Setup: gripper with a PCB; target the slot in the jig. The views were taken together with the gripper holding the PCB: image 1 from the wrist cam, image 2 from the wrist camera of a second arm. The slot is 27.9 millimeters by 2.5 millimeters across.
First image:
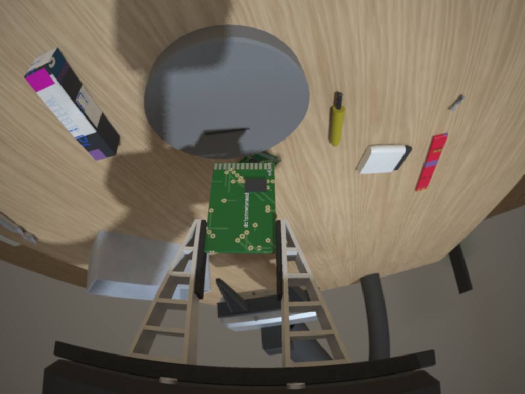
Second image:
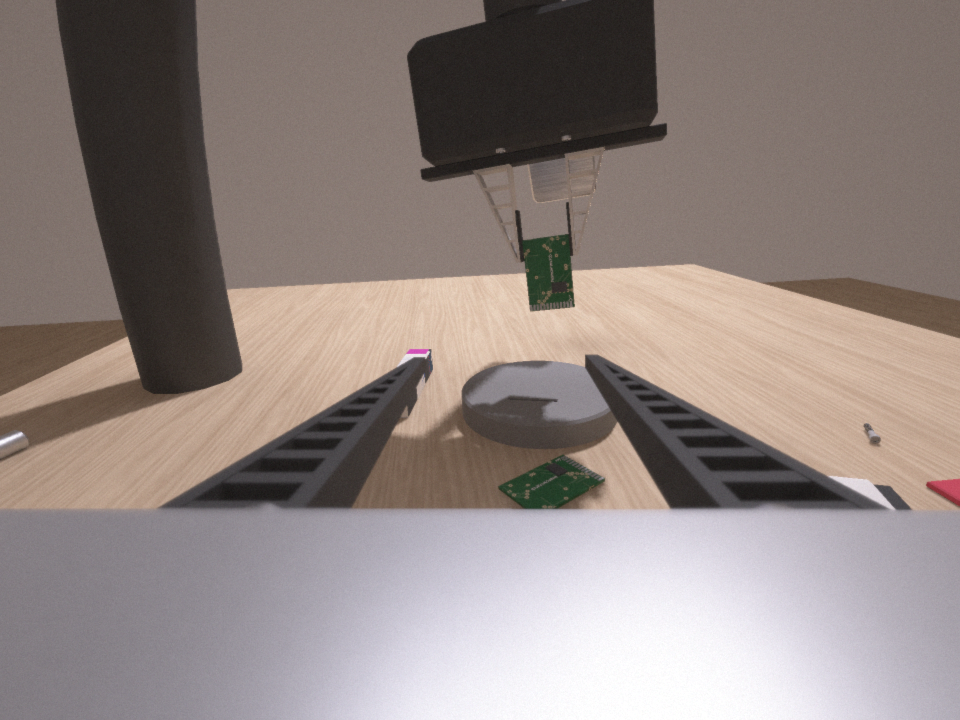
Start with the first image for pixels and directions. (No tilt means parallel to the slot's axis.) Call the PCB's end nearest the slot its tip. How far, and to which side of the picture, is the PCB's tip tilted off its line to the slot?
7° to the right
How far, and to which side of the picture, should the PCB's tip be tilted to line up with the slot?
7° to the left
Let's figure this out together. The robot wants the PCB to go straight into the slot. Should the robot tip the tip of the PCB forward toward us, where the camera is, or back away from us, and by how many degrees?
Forward toward us, 5 degrees.
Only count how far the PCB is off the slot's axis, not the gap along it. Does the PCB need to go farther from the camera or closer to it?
Farther from the camera, by 30.5 mm.
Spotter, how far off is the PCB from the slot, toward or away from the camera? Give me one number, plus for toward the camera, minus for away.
+30.5 mm
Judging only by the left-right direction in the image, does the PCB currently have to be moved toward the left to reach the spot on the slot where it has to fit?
Yes
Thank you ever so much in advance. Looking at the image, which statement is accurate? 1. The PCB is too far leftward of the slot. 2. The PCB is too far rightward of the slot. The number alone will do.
2
